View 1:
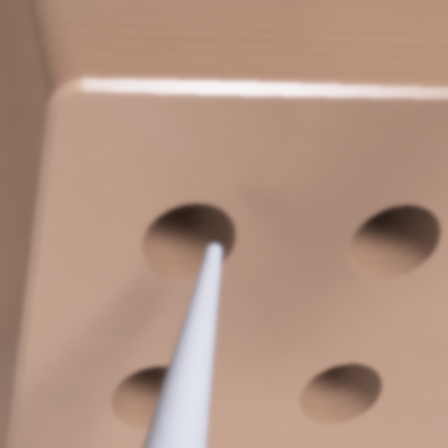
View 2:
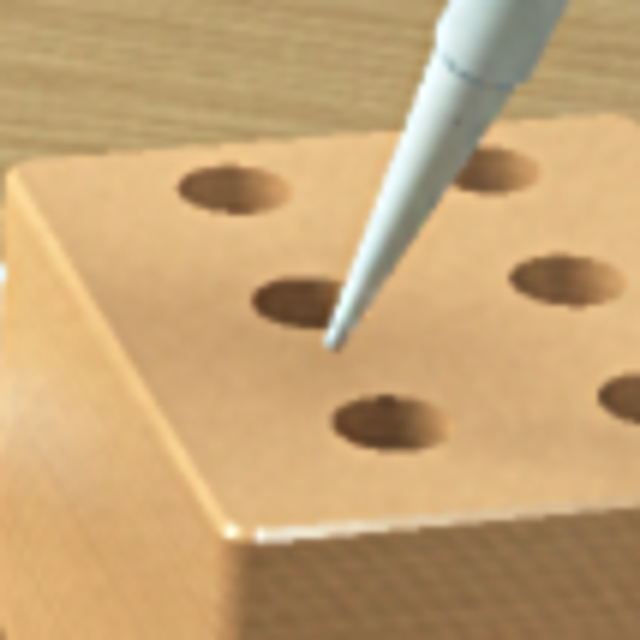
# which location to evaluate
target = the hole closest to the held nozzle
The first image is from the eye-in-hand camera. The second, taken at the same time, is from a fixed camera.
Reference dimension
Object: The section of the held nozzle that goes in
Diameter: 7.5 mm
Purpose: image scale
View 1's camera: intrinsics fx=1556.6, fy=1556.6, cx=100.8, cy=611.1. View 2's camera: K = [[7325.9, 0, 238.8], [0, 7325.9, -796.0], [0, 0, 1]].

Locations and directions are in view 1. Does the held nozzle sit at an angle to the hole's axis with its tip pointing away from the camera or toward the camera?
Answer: toward
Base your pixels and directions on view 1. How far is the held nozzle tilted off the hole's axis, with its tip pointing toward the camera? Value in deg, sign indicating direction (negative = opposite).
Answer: +7
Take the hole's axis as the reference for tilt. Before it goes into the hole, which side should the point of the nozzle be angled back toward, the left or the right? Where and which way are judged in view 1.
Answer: It should be angled back toward the left.
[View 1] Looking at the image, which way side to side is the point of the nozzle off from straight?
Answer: Right
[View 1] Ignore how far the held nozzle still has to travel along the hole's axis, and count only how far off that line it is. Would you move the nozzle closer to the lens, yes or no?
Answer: No
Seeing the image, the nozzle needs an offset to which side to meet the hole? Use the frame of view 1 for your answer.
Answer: The left
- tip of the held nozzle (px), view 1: (214, 248)
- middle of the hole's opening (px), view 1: (188, 242)
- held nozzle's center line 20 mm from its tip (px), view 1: (181, 412)
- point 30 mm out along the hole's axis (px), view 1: (246, 443)
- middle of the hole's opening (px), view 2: (392, 423)
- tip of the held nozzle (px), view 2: (333, 345)
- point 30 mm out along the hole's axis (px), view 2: (411, 98)
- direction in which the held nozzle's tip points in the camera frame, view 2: [-0.37, 0.80, 0.48]
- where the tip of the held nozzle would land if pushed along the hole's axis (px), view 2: (328, 428)
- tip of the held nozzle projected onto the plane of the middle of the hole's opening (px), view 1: (199, 200)
